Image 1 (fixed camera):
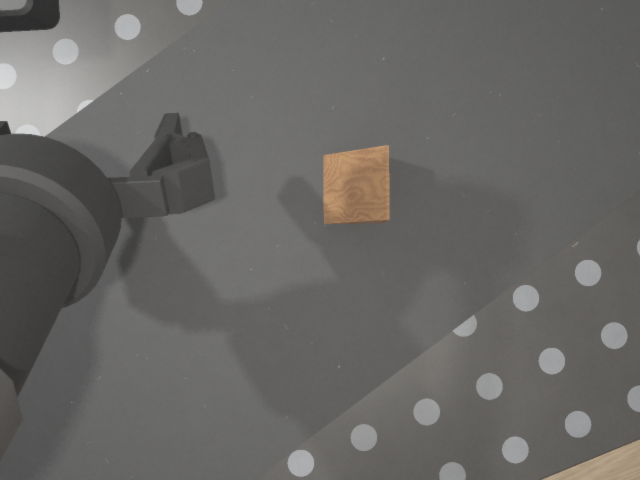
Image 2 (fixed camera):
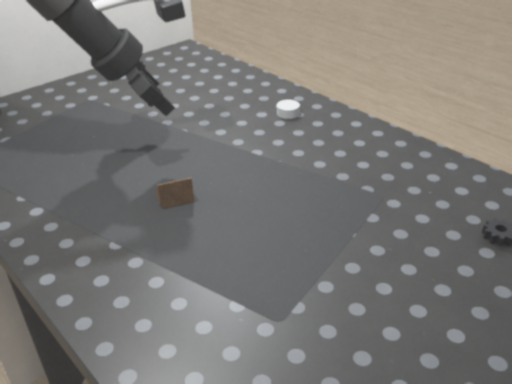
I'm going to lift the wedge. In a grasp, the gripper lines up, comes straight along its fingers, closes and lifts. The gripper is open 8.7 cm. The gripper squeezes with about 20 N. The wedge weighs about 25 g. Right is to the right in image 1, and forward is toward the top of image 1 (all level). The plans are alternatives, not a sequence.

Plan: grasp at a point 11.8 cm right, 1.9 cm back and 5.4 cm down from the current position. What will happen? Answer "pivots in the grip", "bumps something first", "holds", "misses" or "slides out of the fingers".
bumps something first

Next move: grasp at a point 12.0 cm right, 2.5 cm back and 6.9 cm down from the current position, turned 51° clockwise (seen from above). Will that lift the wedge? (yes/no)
no

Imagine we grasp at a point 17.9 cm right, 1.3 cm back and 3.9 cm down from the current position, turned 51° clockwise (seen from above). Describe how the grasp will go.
It slips out of the fingers as they lift.
